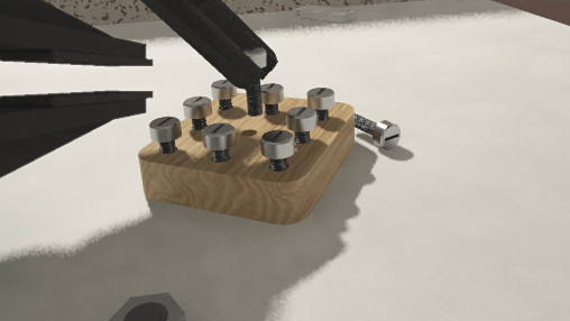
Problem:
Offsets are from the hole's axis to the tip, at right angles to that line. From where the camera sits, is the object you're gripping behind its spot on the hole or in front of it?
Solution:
In front
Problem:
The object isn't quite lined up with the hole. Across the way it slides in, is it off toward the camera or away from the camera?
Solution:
toward
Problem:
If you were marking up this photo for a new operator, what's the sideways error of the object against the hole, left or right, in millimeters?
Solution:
Right, 3.1 mm
